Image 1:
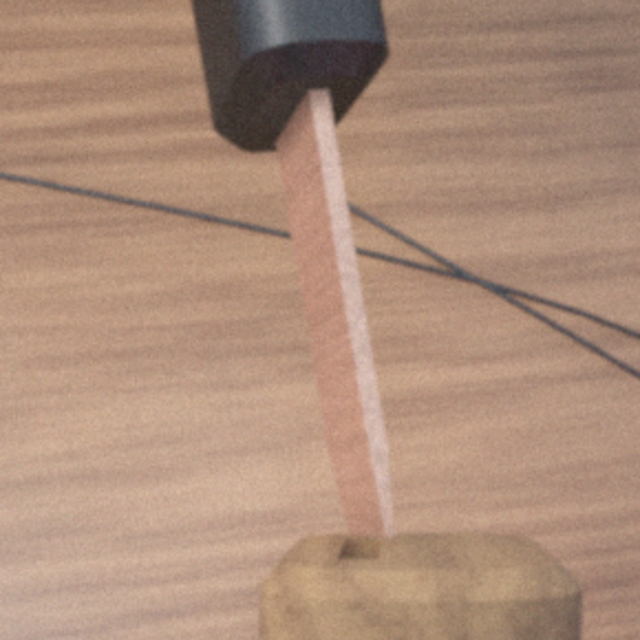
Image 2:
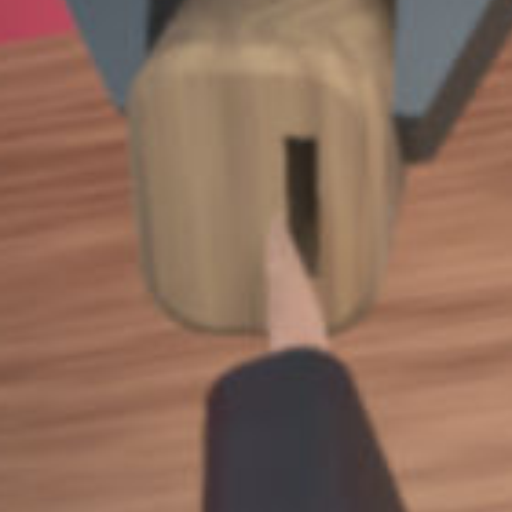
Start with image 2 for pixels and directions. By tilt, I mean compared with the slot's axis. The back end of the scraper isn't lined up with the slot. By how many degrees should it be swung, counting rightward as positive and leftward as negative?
-9°
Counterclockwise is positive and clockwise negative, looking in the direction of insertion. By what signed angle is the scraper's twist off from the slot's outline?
+19°
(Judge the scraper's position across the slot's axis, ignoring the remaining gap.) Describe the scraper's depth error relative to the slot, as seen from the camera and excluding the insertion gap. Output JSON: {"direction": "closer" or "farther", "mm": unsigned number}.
{"direction": "farther", "mm": 5.2}
